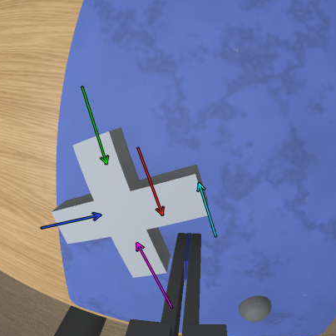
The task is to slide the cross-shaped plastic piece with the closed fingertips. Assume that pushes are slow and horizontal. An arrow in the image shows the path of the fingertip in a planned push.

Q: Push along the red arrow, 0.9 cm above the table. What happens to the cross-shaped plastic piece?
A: It slides, and turns clockwise by about 30° (seen from above).
